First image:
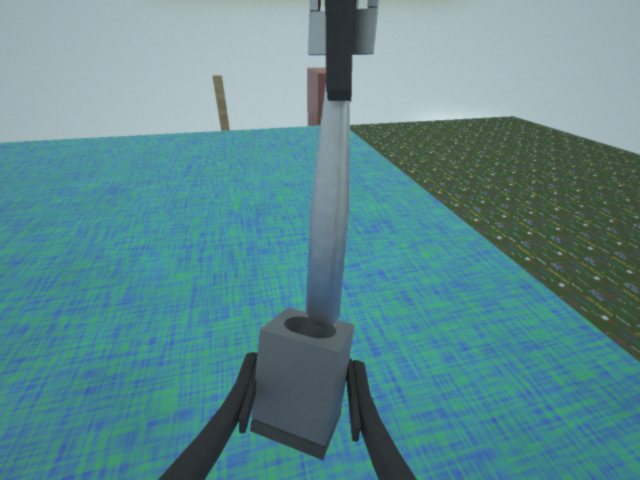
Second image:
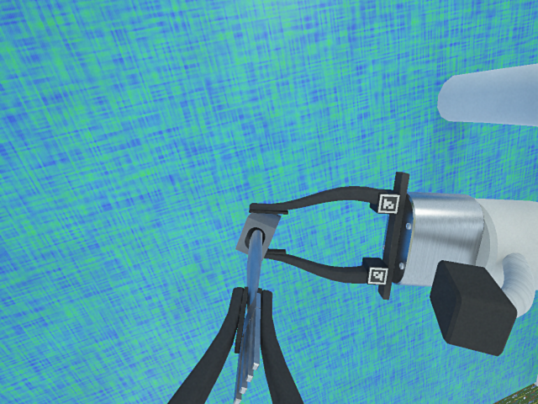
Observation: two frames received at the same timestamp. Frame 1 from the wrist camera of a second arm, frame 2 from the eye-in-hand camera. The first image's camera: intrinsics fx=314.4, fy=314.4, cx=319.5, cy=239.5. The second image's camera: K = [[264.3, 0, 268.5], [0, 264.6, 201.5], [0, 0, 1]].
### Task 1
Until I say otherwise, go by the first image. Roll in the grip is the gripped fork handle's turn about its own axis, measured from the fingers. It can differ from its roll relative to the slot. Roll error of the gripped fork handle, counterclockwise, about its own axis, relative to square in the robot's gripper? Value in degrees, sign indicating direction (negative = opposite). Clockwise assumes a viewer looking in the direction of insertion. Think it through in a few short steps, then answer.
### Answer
Across its leading end, its midline runs from [312, 320] to [331, 325]
Square in the fingers, that would run from [311, 321] to [332, 323]
So it's rolled about 16° clockwise
=> -16

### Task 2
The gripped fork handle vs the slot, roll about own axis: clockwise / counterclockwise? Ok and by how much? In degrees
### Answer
2° clockwise

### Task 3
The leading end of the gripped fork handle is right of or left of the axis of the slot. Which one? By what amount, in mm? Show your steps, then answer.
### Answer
Leading end at [321, 322], slot at [310, 326]
Gap along the axis ≈ 2.9 mm
Pushed straight in, it lands at [320, 329]
Its miss has a component of 11.1 px right
Scale that way ≈ 2.65 px/mm
Offset = 11.1 / 2.65 = 4.2 mm
=> 4.2 mm right

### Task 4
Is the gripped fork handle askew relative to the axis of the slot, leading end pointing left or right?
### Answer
Right

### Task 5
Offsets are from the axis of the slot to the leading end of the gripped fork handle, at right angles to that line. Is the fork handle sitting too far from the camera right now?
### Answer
No

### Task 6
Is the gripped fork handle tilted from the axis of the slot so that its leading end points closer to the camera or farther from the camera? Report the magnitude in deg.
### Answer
11° farther

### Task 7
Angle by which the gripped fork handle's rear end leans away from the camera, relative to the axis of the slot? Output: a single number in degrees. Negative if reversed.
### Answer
-11

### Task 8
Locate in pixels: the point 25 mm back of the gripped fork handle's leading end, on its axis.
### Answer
[325, 261]

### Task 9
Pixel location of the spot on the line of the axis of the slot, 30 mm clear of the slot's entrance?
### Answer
[320, 250]

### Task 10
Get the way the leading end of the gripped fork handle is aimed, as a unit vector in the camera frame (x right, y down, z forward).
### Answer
[-0.05, 0.93, 0.35]

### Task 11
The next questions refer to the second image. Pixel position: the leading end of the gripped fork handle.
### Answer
[256, 235]

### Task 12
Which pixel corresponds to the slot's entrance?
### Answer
[254, 239]

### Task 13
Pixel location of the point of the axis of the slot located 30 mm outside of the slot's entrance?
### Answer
[245, 253]

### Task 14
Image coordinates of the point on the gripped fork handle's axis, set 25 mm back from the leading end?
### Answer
[255, 249]

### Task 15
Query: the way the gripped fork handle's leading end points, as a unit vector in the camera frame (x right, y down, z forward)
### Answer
[-0.02, -0.27, 0.96]

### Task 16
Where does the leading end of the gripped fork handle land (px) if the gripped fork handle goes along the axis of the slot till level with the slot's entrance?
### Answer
[256, 234]

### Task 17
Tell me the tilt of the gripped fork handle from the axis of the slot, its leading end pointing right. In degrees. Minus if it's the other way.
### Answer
-10

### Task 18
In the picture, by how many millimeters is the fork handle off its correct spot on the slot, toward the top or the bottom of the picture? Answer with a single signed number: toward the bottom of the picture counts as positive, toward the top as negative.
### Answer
-4.0 mm

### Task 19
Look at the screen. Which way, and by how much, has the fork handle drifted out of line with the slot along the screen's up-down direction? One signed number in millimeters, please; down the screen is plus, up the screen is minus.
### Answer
-4.0 mm

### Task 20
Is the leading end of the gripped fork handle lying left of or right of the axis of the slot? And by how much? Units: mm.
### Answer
1.7 mm right
